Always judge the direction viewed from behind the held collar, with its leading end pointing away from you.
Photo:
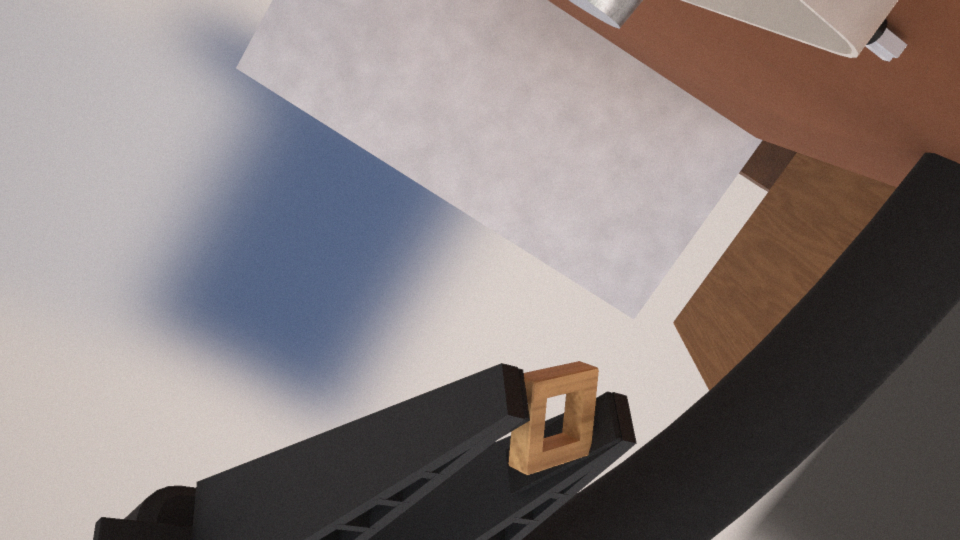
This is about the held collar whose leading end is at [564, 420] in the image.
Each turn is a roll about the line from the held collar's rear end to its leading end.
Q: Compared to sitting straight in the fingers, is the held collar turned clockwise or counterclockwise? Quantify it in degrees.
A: clockwise, 18 degrees
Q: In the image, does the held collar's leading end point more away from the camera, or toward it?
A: toward
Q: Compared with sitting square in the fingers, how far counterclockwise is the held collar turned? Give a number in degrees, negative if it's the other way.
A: -18
